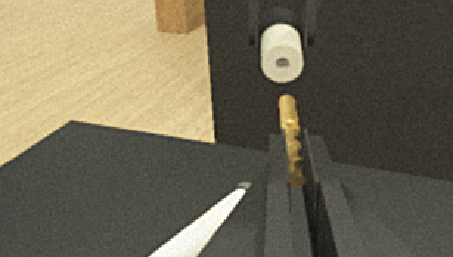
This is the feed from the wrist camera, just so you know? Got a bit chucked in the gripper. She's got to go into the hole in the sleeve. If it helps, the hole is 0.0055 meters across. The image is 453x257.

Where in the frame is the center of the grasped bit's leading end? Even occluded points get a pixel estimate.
[286, 101]

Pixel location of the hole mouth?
[282, 63]

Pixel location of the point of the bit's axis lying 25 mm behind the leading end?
[289, 121]

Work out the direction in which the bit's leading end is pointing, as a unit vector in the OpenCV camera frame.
[0.01, -0.17, 0.99]

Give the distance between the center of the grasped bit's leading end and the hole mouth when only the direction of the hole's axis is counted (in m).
0.0240

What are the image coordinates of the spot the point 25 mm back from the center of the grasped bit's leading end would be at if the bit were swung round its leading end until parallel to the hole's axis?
[290, 145]

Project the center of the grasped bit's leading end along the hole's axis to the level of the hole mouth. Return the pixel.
[283, 67]

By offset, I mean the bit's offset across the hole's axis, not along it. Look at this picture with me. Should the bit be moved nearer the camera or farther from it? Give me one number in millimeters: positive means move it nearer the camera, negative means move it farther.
+1.7 mm

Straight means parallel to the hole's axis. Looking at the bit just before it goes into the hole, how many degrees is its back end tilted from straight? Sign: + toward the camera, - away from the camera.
+18°

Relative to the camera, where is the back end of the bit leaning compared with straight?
Toward the camera
